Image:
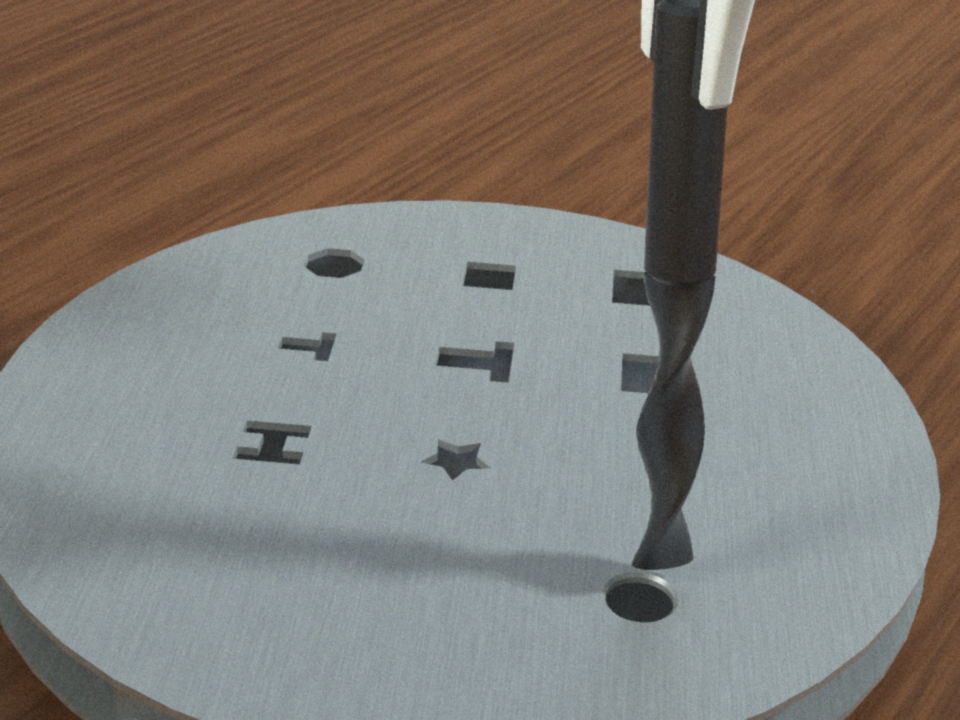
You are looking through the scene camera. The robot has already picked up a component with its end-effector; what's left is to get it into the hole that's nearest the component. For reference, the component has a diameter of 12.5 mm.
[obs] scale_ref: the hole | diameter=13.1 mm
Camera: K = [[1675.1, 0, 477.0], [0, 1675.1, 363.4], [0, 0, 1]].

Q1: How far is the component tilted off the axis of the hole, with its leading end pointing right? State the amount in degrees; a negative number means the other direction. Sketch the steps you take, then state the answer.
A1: Leading end at [662, 561]
50 mm back along its center line: [676, 321]
If it were straight, that would be at [691, 336]
The difference has a component of 16.5 px left
At about 5.76 px/mm, that's 16.5 / 5.76 = 2.9 mm
Its rear end leans asin(2.9 / 50) = 3° that way, so its leading end points right
Answer: 3

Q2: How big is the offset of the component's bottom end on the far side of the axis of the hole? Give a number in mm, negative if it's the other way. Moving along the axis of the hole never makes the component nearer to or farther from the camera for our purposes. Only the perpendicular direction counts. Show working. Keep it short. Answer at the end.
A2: Leading end at [662, 561], hole at [640, 596]
Gap along the axis ≈ 5.2 mm
Pushed straight in, it lands at [660, 582]
Its miss has a component of 17.4 px farther from the camera
Scale that way ≈ 3.39 px/mm
Offset = 17.4 / 3.39 = 5.1 mm
Answer: 5.1

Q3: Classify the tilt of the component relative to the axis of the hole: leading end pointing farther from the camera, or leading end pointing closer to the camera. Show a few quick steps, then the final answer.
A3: Leading end at [662, 561]
50 mm back along its center line: [676, 321]
If it were straight, that would be at [691, 336]
The difference has a component of 15.8 px farther from the camera
At about 2.94 px/mm, that's 15.8 / 2.94 = 5.4 mm
Its rear end leans asin(5.4 / 50) = 6° that way, so its leading end points closer to the camera
Answer: closer

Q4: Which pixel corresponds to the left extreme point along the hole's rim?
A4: [605, 592]

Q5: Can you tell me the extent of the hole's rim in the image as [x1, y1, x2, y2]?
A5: [605, 574, 674, 620]

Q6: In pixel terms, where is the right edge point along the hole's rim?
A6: [674, 601]

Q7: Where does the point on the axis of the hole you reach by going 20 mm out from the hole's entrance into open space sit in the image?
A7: [650, 513]

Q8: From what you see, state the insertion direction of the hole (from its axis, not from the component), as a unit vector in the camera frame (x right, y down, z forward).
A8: [-0.04, 0.84, 0.54]

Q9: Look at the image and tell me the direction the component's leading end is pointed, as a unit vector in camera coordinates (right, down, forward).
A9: [0.00, 0.90, 0.44]
